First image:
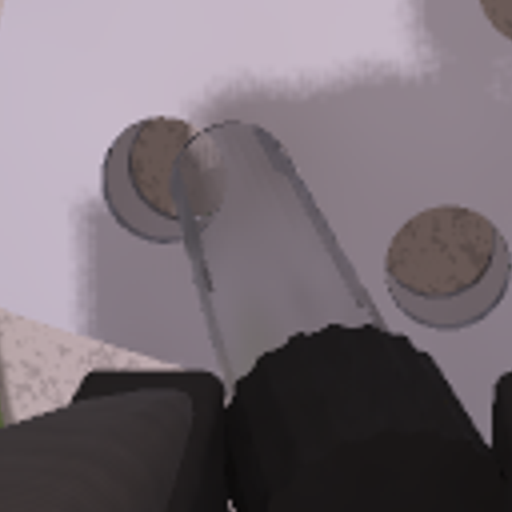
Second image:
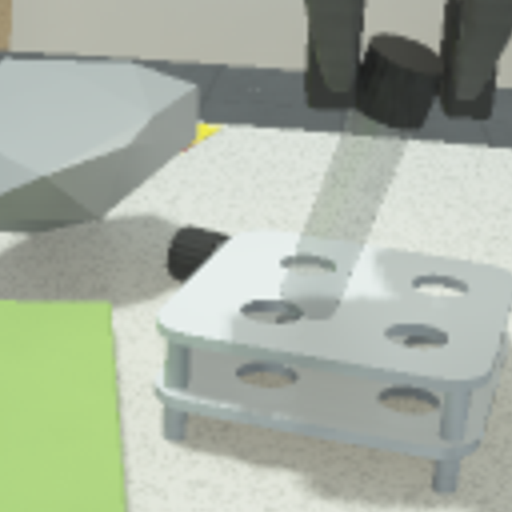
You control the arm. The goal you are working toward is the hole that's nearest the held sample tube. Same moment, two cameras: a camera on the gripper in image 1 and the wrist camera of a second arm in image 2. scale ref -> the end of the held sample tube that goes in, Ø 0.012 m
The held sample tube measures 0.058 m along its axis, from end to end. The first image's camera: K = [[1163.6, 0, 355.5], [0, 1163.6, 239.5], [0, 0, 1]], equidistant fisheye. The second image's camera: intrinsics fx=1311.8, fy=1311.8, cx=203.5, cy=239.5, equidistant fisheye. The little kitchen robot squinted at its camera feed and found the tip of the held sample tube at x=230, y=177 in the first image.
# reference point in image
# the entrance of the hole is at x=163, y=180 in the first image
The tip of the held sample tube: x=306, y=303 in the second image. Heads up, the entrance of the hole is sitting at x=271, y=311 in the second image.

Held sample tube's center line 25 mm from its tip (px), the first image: x=275, y=286
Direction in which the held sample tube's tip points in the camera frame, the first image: [-0.24, -0.39, 0.89]
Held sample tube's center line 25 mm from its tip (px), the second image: x=348, y=202
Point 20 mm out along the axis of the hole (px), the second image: x=278, y=217
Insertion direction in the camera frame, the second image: [-0.05, 0.94, 0.33]
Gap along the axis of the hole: 1.9 mm
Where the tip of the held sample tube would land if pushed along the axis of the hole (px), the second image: x=305, y=312
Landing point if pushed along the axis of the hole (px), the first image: x=232, y=175

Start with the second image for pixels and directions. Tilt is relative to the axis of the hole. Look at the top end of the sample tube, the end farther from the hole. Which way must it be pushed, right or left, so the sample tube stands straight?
Left

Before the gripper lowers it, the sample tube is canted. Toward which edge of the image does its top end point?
Right

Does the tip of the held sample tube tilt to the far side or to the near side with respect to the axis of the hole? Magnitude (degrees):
12° to the far side

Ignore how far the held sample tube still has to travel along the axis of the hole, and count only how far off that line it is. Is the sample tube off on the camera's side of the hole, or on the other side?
the other side

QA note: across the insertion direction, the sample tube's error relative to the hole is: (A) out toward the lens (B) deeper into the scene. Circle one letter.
B

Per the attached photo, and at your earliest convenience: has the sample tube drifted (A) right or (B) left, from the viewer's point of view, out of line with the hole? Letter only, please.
A

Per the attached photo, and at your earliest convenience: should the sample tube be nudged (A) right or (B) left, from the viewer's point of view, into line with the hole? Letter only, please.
B
